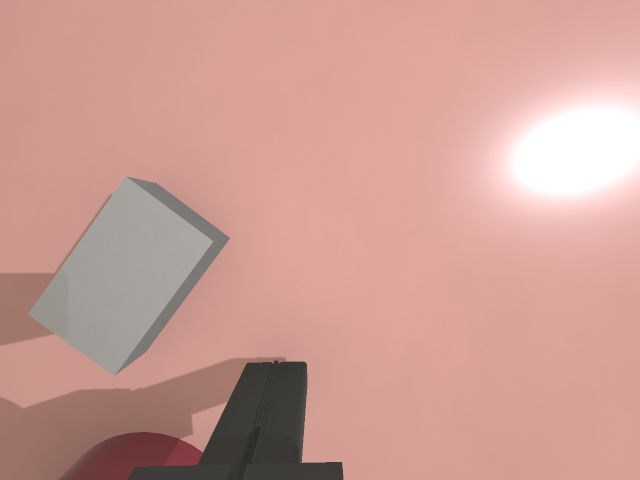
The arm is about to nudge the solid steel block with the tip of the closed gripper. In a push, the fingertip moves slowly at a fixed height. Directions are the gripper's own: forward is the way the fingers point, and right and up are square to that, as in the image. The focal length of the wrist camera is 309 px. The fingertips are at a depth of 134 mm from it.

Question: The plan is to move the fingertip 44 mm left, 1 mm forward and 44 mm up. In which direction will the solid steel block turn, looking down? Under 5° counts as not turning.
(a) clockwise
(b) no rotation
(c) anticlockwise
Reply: c
